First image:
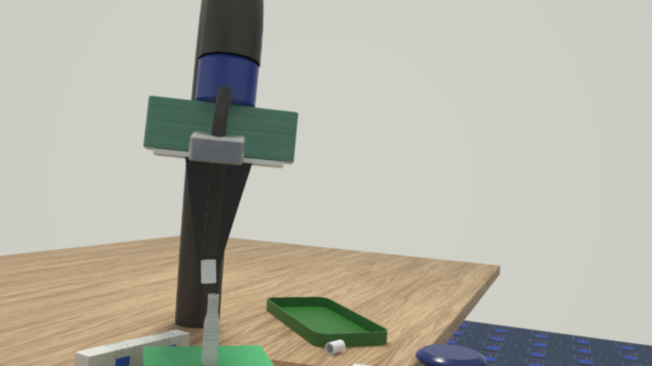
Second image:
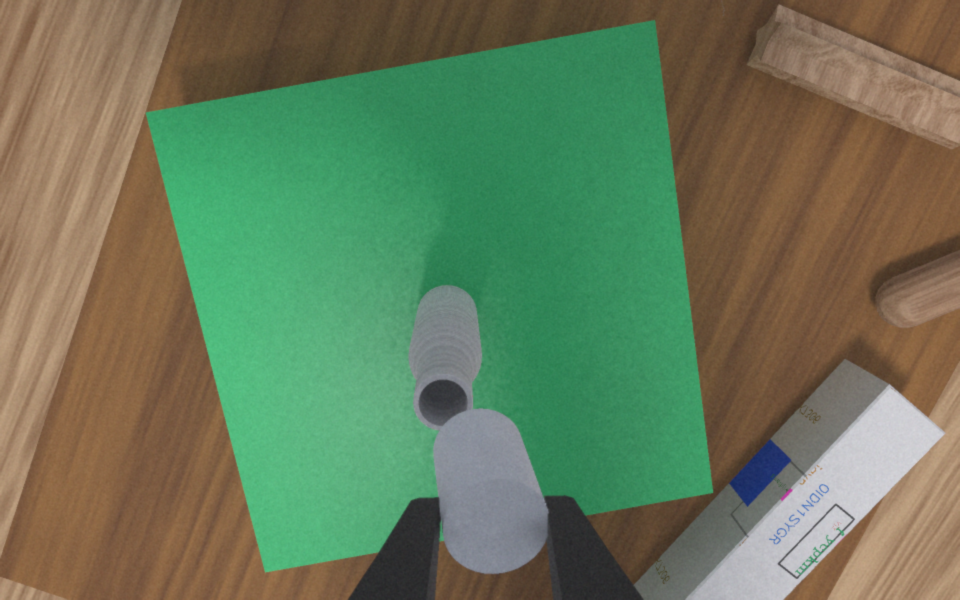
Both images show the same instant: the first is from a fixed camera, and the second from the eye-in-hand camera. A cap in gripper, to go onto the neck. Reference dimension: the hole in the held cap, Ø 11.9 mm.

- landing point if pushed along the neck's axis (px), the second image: (476, 425)
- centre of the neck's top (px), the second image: (443, 402)
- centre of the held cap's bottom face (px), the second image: (477, 449)
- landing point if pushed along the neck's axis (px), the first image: (208, 293)
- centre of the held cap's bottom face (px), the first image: (208, 282)

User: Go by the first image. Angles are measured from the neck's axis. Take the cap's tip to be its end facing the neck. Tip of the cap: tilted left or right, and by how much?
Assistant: Right by 4°

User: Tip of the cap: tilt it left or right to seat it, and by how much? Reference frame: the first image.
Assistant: Left by 4°
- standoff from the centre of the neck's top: 11.1 mm
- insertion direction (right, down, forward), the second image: [-0.03, -0.21, 0.98]
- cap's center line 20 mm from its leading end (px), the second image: (493, 513)
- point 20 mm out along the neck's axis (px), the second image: (441, 446)
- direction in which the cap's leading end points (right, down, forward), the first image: [0.03, 1.00, -0.06]
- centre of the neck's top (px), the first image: (213, 294)

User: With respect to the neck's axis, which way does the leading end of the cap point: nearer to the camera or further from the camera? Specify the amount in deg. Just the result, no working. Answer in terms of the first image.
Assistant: nearer, 5°

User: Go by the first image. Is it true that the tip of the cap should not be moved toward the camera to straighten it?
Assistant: Yes

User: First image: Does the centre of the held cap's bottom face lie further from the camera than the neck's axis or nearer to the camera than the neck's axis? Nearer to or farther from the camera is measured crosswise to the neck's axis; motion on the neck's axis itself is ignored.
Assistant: further

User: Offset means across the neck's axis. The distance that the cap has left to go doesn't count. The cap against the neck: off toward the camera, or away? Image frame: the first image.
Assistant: away
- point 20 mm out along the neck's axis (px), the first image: (214, 275)

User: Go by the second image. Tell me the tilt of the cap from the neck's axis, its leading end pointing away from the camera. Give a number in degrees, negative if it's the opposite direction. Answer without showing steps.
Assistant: -5

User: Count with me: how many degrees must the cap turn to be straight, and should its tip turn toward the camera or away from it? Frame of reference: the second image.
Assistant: 5 degrees, away from the camera.
